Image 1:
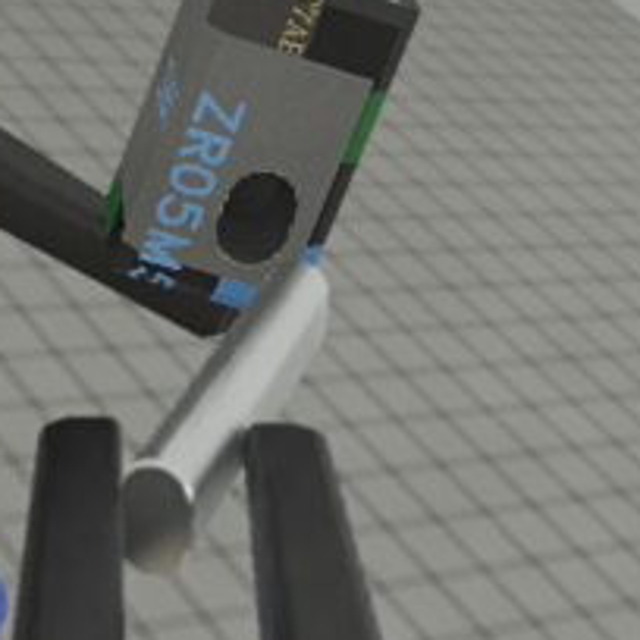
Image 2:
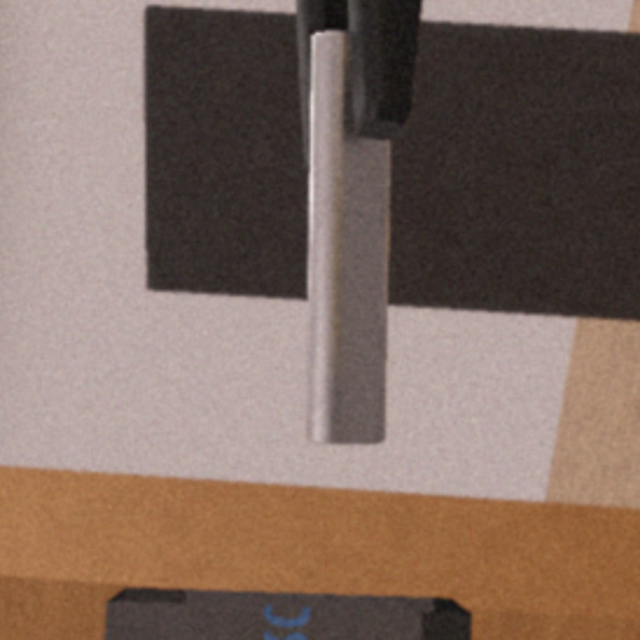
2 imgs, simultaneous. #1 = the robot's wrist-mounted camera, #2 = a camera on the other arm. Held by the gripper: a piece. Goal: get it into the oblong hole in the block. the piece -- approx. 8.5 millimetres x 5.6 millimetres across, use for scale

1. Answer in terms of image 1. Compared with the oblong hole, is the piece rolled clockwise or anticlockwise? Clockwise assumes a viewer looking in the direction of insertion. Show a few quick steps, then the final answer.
Across its tip, its midline runs from (265, 301) to (327, 312)
Matched to the oblong hole, that would run from (267, 292) to (325, 320)
So it's rolled about 17° anticlockwise
Answer: anticlockwise

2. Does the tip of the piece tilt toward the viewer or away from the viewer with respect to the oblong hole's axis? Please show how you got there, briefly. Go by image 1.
Tip at (296, 306)
30 mm back along its center line: (203, 444)
If it were straight, that would be at (341, 506)
The difference has a component of 72.6 px toward the viewer
At about 11.78 px/mm, that's 72.6 / 11.78 = 6.2 mm
Its rear end leans asin(6.2 / 30) = 12° that way, so its tip points away from the viewer
Answer: away

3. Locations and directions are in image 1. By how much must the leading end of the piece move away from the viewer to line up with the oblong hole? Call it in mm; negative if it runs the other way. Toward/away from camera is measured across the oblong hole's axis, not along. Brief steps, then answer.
Image 1: tip at (296, 306), oblong hole at (256, 219)
Image 2: tip at (346, 442), oblong hole at (355, 610)
Let g be the gap along the axis, d the offset away from image 1's camera, and s the offset to the right in image 1
s ≈ 1.9 mm
In image 1 it looks 8.0 mm out along the axis: 0.46 g + 0.89 d - 0.01 s = 8.0
In image 2 it looks 17.1 mm out along the axis: 0.99 g - 0.09 d - 0.12 s = 17.1
Solving: g = 17.5 mm, d = 0.0 mm
Answer: 0.0

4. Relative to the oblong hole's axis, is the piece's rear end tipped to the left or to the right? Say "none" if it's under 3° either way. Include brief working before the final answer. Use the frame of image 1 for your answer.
Tip at (296, 306)
30 mm back along its center line: (203, 444)
If it were straight, that would be at (341, 506)
The difference has a component of 122.1 px to the left
At about 13.47 px/mm, that's 122.1 / 13.47 = 9.1 mm
Its rear end leans asin(9.1 / 30) = 18° that way, so its tip points to the right
Answer: left

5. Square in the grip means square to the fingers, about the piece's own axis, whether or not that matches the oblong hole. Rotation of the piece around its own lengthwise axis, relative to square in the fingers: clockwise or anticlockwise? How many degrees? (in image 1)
clockwise, 1°
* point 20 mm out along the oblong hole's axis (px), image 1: (278, 325)
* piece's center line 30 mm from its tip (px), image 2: (350, 157)
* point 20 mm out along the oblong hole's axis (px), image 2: (357, 416)
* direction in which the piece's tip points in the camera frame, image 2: [-0.01, 1.00, -0.02]
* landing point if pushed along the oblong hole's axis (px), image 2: (344, 612)
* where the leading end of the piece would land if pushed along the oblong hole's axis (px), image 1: (275, 214)

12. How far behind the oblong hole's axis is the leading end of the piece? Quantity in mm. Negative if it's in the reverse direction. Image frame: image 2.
1.5

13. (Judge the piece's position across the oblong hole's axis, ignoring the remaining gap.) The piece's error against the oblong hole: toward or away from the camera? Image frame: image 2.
Away

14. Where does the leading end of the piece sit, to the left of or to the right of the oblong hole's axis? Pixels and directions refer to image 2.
left

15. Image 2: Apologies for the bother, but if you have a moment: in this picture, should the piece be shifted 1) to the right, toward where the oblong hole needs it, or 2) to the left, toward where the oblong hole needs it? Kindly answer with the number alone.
1

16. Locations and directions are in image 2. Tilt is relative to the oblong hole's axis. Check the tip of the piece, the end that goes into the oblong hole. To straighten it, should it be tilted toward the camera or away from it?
Toward the camera
